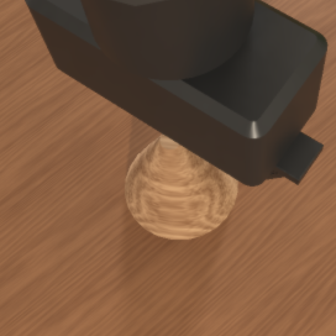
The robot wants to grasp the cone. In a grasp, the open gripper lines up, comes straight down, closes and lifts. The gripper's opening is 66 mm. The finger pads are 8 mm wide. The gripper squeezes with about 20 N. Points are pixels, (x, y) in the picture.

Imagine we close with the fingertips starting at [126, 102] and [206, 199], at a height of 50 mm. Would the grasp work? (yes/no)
yes
